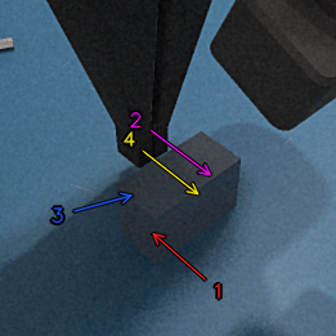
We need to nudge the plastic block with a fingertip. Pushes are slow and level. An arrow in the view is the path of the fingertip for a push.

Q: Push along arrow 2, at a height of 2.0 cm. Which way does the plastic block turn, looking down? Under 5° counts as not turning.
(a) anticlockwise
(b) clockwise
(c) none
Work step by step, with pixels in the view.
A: The push goes from (150, 130) to (209, 174).
In the view, it goes mostly right.
The center of mass is at (180, 196). Projected to the push's height, it's at (180, 187).
The push's line passes above the center of mass.
Pushing right, above the center of mass, turns it clockwise.
Answer: b
